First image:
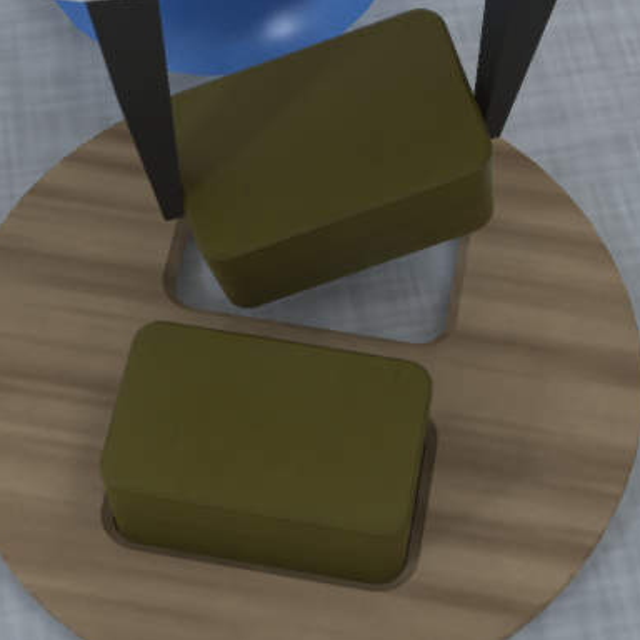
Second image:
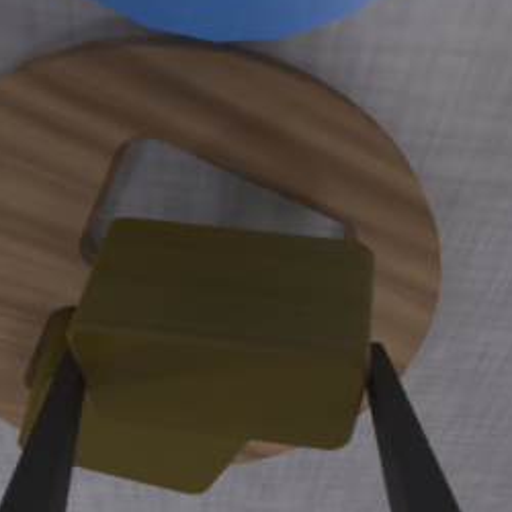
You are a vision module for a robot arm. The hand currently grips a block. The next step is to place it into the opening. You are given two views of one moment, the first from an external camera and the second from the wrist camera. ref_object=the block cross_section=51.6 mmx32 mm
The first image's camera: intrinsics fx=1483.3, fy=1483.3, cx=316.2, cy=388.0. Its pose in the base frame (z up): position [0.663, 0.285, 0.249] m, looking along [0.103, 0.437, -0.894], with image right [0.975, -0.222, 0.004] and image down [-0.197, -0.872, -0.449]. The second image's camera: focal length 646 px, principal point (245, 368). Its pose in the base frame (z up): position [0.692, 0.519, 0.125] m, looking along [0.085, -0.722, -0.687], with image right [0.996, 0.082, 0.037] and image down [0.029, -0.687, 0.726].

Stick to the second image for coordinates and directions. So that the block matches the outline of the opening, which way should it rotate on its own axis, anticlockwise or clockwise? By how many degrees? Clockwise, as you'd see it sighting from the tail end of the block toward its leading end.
Clockwise, 27°
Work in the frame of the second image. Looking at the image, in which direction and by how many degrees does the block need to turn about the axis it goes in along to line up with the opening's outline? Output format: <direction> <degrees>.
clockwise 27
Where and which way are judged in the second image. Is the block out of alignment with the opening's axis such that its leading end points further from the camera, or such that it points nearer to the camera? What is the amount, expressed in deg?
Nearer, 9°
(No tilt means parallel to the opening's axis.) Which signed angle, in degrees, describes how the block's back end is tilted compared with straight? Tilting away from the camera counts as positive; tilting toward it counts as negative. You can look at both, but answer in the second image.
+9°
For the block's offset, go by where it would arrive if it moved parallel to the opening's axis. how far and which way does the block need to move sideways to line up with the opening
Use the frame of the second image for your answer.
4.3 mm left
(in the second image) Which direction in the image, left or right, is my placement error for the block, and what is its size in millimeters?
Right, 4.3 mm
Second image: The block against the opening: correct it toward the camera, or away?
away
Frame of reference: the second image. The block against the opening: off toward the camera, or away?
toward the camera
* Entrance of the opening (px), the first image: (319, 246)
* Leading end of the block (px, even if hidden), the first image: (339, 193)
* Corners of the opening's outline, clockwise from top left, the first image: (204, 157), (466, 197), (442, 342), (167, 298)
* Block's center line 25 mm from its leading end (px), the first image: (322, 136)
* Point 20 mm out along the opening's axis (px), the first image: (320, 187)
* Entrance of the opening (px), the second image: (219, 247)
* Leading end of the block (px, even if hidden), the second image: (240, 283)
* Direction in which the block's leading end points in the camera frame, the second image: [0.15, -0.81, 0.56]
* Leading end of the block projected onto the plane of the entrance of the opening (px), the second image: (238, 242)
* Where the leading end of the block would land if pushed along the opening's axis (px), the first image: (338, 235)
